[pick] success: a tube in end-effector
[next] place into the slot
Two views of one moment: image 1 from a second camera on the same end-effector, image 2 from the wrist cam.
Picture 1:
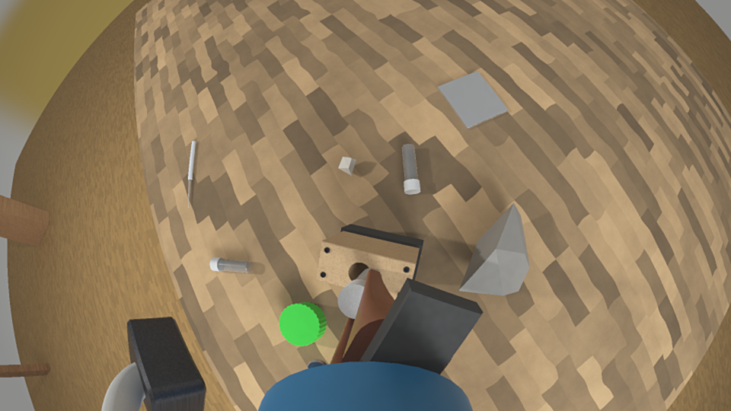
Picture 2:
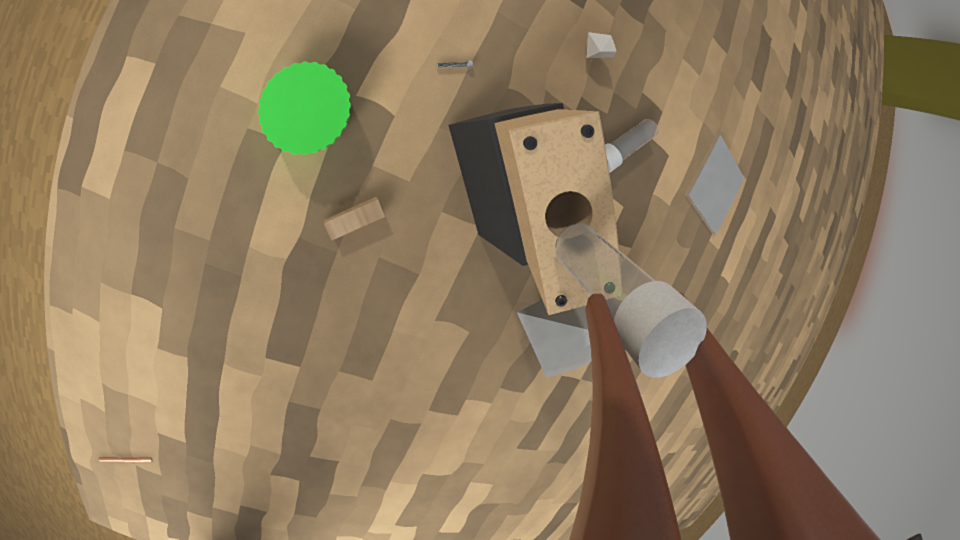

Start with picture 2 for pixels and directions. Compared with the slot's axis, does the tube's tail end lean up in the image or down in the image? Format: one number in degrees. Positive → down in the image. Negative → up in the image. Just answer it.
1

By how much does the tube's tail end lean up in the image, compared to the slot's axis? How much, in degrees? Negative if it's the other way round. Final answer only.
-1

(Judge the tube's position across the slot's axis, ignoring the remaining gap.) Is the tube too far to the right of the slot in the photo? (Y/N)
Y

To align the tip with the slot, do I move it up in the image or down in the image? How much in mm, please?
9.1 mm up

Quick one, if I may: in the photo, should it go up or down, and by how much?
Up, 9.1 mm

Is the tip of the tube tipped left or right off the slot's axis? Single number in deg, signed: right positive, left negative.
-7

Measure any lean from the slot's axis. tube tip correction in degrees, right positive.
7
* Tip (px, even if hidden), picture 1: [371, 278]
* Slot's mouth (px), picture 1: [359, 273]
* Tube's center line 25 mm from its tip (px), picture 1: [365, 286]
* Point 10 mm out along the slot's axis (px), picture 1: [356, 277]
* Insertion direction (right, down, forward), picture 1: [0.23, -0.05, 0.97]
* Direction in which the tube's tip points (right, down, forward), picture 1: [0.16, 0.05, 0.99]
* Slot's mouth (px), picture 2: [569, 215]
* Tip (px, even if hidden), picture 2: [575, 243]
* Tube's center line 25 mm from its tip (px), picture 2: [608, 276]
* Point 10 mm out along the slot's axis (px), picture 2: [577, 224]
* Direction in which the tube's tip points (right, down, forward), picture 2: [-0.17, -0.43, 0.89]
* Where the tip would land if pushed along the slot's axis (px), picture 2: [572, 240]
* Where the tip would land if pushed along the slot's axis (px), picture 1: [372, 277]

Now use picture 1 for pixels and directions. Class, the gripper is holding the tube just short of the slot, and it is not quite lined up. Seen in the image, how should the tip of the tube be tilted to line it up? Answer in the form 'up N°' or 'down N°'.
up 6°

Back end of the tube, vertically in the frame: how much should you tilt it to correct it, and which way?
6°, down

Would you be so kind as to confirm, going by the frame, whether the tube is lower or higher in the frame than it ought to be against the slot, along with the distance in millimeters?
Lower, 2.0 mm
